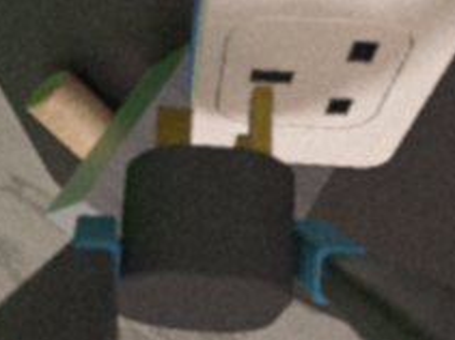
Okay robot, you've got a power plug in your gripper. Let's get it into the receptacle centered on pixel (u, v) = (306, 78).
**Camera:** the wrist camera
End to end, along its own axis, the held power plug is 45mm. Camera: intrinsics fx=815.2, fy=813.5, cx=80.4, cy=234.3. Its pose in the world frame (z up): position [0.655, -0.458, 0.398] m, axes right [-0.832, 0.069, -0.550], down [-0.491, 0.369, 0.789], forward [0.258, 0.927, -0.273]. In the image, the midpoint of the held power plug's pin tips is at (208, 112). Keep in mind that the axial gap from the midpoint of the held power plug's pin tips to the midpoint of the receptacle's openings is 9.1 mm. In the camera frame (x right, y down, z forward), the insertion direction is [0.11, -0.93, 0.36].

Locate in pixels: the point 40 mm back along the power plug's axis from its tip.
(199, 286)
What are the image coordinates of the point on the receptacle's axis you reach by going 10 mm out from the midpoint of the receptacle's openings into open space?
(305, 118)
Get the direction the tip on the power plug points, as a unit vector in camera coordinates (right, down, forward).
[0.10, -0.94, 0.33]
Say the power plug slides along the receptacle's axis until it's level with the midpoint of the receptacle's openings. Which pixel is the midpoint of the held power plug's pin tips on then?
(210, 77)
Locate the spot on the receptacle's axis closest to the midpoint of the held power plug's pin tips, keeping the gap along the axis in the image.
(305, 114)
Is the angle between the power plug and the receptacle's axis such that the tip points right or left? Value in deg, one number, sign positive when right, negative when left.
0
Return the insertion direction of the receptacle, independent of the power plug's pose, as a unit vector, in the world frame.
[0.46, 0.00, -0.89]
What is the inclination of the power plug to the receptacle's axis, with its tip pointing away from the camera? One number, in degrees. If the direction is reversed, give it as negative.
-2
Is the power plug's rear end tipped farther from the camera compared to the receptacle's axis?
Yes
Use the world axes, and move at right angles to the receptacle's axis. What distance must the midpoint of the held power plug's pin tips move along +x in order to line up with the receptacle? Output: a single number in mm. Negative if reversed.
-18.4
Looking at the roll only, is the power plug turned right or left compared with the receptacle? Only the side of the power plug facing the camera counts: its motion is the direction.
Right
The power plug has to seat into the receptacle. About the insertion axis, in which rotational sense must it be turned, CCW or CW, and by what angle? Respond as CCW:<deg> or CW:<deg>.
CCW:3
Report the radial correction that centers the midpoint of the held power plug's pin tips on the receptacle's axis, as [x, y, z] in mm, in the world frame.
[-18.4, -1.6, -9.5]
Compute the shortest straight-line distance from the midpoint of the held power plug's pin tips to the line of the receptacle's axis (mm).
20.8 mm
